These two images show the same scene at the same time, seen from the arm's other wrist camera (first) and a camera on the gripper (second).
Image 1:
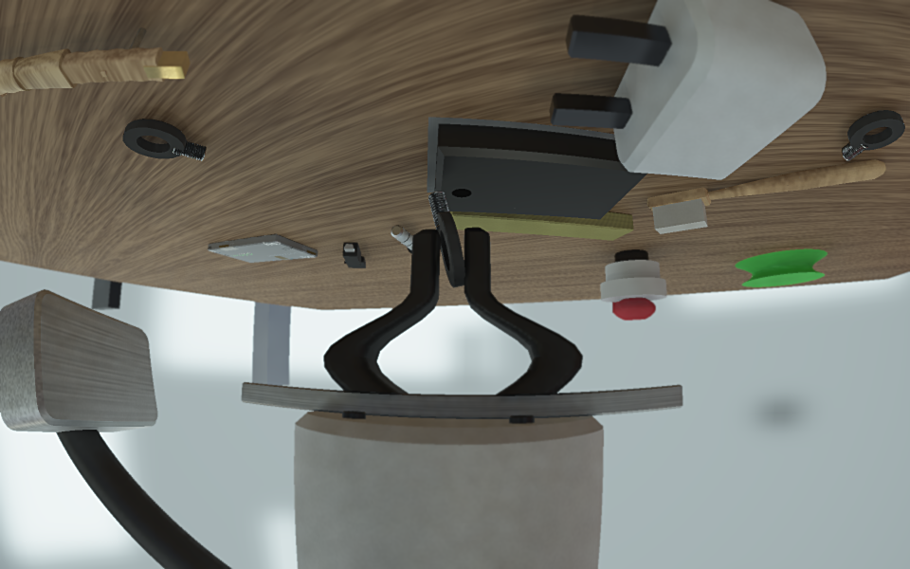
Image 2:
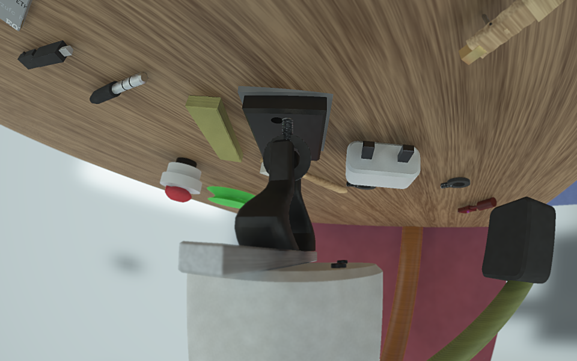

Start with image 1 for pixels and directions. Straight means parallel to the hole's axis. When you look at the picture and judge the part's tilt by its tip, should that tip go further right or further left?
The tip should go further right.

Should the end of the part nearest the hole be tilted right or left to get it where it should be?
right

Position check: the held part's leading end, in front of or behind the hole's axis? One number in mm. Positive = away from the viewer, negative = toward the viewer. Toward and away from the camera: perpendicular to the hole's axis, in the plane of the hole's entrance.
-6

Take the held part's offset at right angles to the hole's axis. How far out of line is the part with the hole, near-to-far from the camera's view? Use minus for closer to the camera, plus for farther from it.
-6 mm

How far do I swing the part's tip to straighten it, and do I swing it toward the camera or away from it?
2°, toward the camera

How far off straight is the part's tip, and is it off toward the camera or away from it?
2°, away from the camera

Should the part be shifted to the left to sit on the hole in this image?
No

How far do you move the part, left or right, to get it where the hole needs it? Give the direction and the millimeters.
8 mm right

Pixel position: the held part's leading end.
(436, 194)

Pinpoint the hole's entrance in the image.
(461, 193)

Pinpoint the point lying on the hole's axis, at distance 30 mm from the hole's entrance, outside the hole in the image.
(461, 288)

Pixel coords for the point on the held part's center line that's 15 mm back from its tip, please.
(448, 241)

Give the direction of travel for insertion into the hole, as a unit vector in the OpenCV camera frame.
[0.00, -0.97, 0.23]

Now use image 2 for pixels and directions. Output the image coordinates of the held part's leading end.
(287, 119)

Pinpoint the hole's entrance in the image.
(277, 120)

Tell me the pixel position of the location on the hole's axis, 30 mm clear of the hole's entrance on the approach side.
(271, 180)

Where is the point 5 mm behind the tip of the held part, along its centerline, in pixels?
(287, 130)

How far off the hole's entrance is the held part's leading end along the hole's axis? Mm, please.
4 mm

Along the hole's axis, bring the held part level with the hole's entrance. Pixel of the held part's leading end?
(288, 112)

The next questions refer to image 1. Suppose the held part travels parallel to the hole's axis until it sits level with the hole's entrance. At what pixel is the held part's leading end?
(436, 183)

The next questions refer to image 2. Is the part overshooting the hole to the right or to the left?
right

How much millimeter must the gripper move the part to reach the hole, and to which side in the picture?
5 mm to the left
